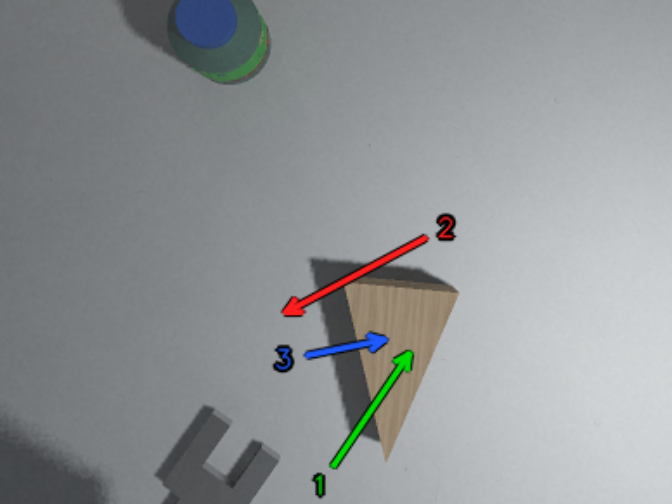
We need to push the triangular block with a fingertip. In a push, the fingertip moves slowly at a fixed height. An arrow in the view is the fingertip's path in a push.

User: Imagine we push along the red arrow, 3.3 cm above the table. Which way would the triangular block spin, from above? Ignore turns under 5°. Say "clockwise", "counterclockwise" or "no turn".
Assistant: counterclockwise
